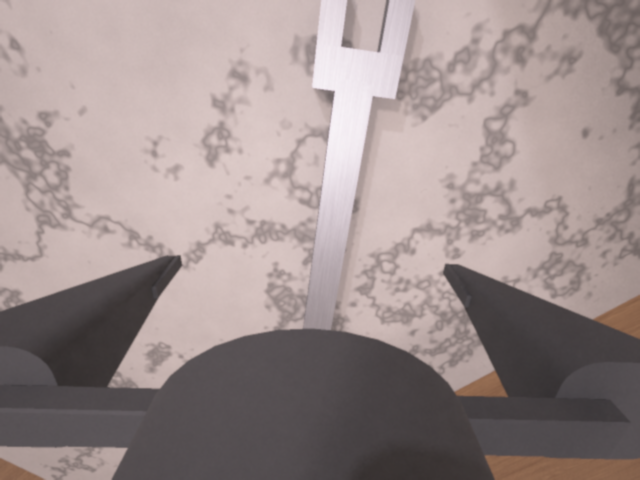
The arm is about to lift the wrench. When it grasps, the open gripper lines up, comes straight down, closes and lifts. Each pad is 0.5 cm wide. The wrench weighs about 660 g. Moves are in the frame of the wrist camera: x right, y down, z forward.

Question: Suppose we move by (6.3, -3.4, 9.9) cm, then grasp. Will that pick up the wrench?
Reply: No.

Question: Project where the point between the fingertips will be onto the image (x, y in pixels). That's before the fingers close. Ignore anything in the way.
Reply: (409, 202)

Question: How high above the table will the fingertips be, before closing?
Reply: 0.9 cm

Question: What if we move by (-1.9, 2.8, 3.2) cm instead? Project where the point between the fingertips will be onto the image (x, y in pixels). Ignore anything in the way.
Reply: (274, 319)

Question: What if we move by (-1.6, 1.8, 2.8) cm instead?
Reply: (280, 297)

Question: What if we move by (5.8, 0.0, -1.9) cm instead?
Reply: (493, 268)

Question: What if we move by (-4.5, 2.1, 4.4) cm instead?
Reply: (225, 299)

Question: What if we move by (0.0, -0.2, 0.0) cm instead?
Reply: (313, 259)

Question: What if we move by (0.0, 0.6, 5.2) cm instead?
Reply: (315, 267)

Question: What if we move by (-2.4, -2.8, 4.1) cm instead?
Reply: (267, 202)

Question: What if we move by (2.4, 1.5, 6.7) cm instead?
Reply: (358, 281)
